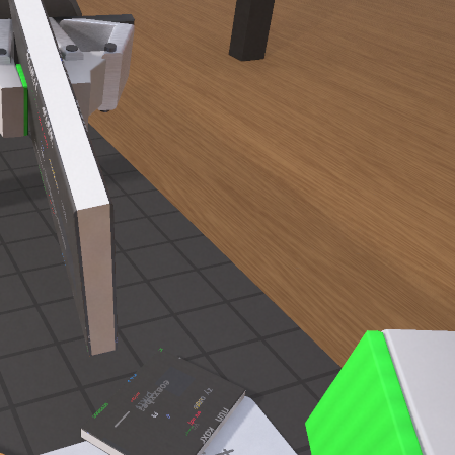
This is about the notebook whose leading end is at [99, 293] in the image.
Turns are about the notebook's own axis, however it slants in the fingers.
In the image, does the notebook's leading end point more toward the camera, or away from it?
Toward
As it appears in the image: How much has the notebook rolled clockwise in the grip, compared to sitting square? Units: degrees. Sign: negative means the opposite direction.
-9
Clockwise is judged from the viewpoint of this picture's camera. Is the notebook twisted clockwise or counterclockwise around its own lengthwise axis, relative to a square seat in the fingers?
Counterclockwise
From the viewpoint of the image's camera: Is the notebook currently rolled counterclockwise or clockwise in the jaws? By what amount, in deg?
9° counterclockwise
